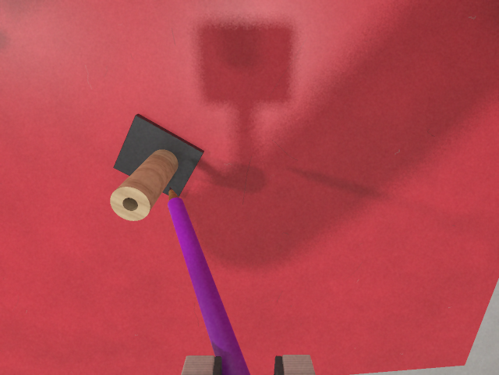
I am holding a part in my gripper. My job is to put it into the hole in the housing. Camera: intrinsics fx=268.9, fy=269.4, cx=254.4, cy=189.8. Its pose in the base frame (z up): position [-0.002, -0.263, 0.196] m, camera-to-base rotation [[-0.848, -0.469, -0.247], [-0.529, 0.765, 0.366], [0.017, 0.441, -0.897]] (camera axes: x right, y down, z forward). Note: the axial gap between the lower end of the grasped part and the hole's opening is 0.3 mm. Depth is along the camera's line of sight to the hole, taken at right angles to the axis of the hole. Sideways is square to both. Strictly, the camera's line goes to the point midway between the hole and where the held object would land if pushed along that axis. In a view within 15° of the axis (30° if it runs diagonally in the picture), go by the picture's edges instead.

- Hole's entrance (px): (130, 204)
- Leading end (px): (169, 187)
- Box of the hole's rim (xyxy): [122, 197, 137, 210]
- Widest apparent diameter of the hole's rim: 16 px
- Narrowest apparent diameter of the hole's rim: 12 px
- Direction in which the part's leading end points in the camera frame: [-0.42, -0.57, 0.70]
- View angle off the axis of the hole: 36.9°
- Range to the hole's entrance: 15.8 cm
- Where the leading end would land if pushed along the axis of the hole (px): (170, 187)
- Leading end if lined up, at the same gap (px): (130, 204)

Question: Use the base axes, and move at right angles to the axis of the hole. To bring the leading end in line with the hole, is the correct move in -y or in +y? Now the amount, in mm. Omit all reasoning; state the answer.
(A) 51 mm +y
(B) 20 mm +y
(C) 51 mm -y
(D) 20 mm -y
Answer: B

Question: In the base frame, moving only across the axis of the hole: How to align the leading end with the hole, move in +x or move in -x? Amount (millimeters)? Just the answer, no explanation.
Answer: 14 mm +x

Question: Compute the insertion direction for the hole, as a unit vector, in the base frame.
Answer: [0.00, 0.00, -1.00]

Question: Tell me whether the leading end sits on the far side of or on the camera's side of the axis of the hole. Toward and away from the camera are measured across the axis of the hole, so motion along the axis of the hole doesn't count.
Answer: Camera's side

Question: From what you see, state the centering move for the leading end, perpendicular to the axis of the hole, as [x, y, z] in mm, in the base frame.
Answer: [13.8, 20.3, 0.0]

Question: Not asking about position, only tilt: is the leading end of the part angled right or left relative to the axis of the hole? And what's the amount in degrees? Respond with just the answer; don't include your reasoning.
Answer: 26.4° left
